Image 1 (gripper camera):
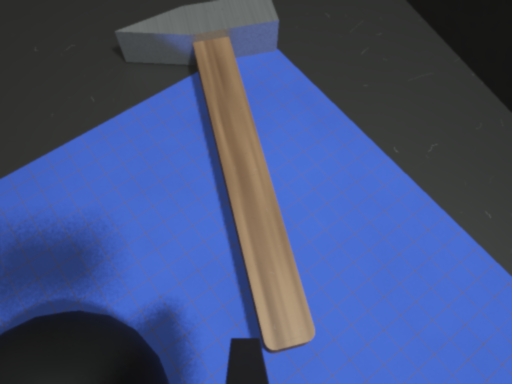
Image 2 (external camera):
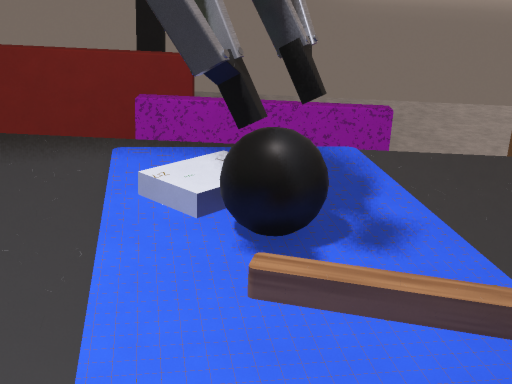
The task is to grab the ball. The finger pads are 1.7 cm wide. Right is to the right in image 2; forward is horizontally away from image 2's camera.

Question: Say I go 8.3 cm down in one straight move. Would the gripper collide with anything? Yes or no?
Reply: Yes
